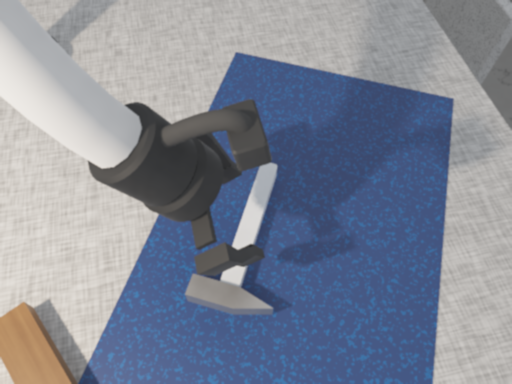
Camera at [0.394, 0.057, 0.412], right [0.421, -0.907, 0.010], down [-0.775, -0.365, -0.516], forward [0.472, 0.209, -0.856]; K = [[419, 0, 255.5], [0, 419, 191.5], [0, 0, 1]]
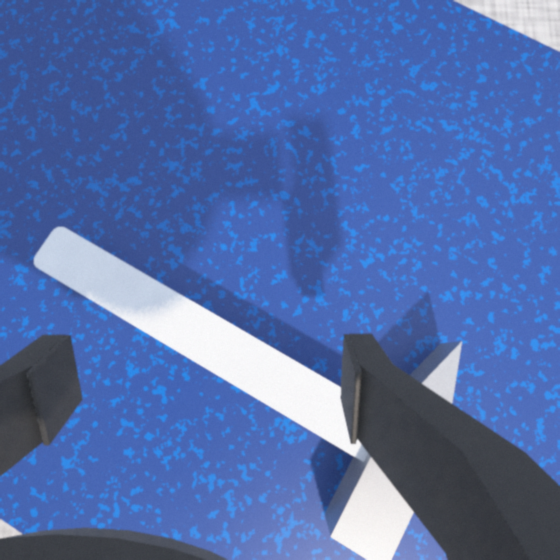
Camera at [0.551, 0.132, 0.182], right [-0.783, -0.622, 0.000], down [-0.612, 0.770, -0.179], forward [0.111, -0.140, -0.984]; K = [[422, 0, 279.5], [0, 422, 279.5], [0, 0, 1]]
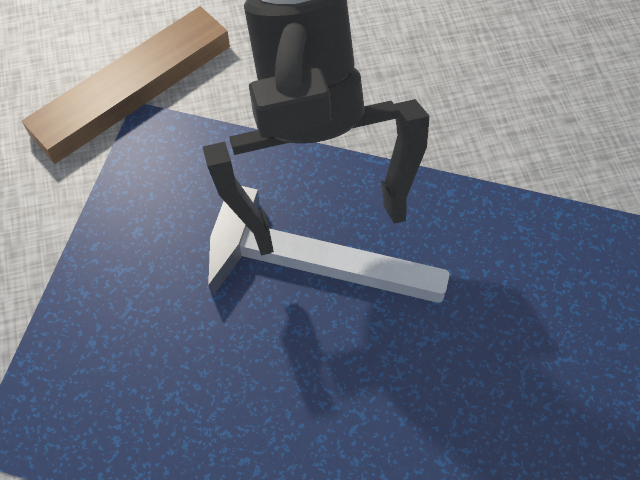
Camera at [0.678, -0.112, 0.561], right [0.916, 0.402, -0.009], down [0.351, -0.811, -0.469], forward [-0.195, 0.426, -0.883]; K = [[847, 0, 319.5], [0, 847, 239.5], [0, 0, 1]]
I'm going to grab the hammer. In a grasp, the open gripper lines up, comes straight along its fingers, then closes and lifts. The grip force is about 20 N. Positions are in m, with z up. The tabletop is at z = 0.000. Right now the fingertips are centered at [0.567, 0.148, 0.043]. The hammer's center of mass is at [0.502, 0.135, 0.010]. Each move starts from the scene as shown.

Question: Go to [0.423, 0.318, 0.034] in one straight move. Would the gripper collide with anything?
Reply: No

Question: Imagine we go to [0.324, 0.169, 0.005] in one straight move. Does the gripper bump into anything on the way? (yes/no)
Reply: yes
